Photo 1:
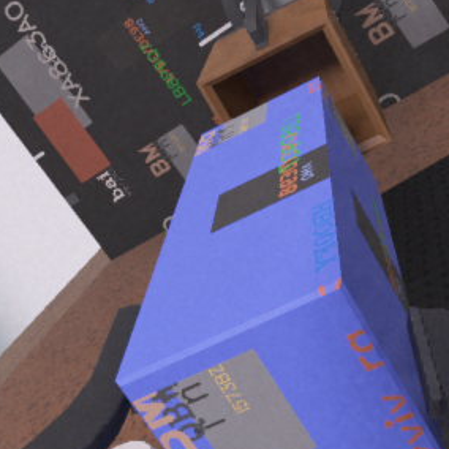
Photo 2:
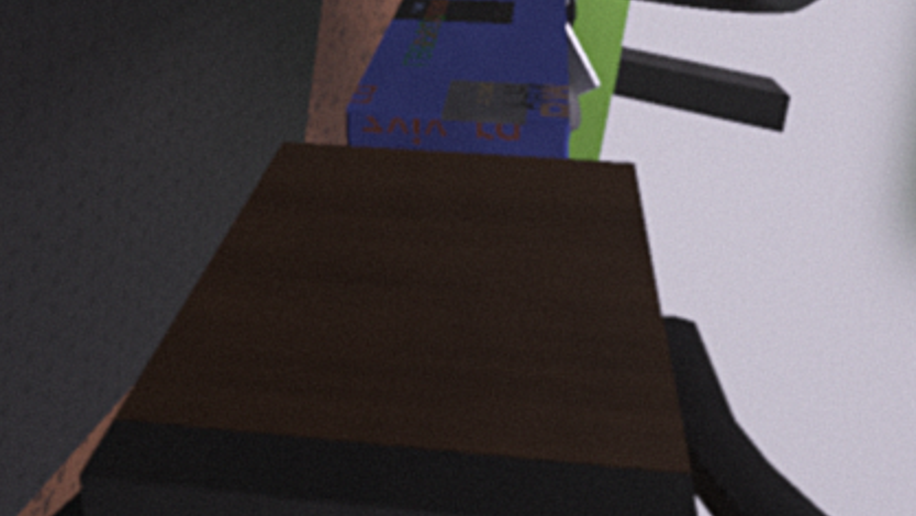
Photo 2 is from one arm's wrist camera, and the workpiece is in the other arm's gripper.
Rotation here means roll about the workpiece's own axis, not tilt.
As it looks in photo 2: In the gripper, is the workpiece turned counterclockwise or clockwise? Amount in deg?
28.8 degrees clockwise

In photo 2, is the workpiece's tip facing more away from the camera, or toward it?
toward

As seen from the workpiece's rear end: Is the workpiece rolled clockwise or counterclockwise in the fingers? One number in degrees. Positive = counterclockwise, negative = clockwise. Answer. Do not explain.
28.8
